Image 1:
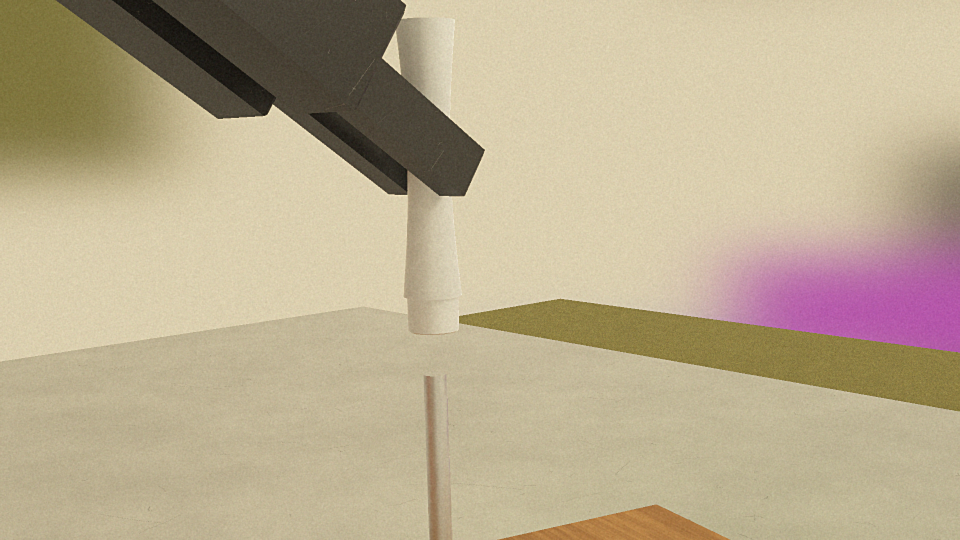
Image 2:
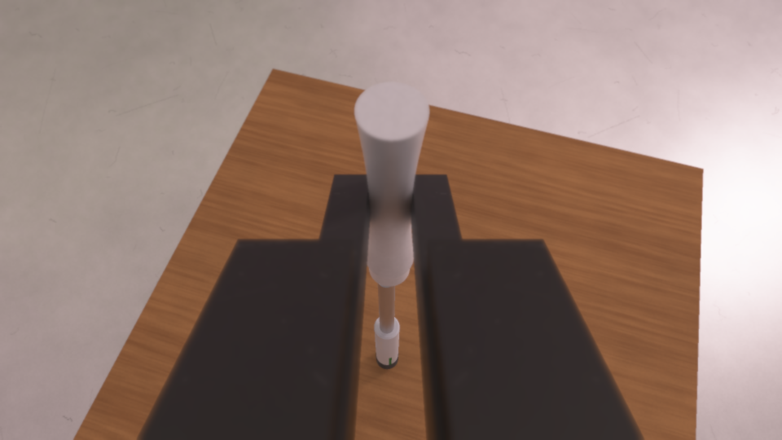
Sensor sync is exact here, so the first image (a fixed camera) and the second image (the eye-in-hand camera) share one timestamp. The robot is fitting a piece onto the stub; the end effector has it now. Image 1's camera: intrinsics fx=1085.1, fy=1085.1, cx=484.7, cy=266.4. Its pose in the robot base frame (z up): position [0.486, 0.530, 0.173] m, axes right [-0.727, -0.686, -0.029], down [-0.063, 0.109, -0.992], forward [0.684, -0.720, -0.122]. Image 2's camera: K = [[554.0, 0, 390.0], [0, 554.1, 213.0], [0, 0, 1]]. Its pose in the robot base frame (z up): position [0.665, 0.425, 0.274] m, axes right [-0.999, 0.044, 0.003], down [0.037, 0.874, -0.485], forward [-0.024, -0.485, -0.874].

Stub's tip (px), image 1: (435, 373)
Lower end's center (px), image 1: (433, 330)
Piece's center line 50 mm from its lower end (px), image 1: (427, 107)
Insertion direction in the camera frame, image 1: [0.03, 0.99, 0.12]
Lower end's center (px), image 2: (389, 267)
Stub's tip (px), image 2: (386, 279)
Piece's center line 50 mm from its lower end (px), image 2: (390, 170)
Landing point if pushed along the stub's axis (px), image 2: (389, 281)
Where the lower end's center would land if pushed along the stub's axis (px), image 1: (435, 374)

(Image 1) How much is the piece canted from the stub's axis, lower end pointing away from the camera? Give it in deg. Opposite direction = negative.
0

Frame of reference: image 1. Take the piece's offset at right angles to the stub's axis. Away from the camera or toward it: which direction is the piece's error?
Toward the camera.

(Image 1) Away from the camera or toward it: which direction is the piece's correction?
Away from the camera.

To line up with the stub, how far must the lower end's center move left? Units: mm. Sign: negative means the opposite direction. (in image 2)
0.9

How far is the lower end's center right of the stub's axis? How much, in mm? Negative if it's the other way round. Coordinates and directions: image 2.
0.9
